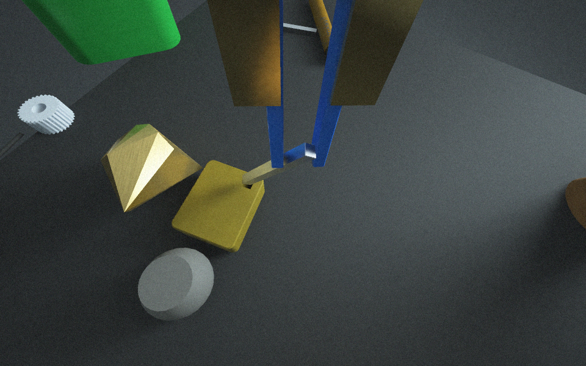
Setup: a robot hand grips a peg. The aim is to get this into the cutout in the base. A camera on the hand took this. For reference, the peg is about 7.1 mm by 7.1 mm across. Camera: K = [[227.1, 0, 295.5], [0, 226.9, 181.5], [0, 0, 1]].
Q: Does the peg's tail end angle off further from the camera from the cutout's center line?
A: no
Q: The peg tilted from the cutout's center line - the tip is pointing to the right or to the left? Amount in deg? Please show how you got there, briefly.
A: Tip at (246, 180)
50 mm back along its center line: (278, 165)
If it were straight, that would be at (236, 145)
The difference has a component of 35.4 px to the right
At about 1.67 px/mm, that's 35.4 / 1.67 = 21.2 mm
Its tail end leans asin(21.2 / 50) = 25° that way, so its tip points to the left
Answer: 25° left
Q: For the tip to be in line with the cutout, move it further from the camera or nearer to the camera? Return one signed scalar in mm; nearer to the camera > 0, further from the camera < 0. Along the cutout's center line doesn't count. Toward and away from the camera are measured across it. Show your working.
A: Tip at (246, 180), cutout at (248, 183)
Gap along the axis ≈ 7.5 mm
Pushed straight in, it lands at (247, 183)
Its miss has a component of 0.3 px further from the camera
Scale that way ≈ 1.11 px/mm
Offset = 0.3 / 1.11 = 0.3 mm
Answer: 0.3
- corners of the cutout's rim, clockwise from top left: (246, 178), (254, 181), (250, 189), (242, 186)
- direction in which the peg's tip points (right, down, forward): [-0.57, 0.17, 0.80]
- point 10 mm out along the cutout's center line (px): (246, 178)
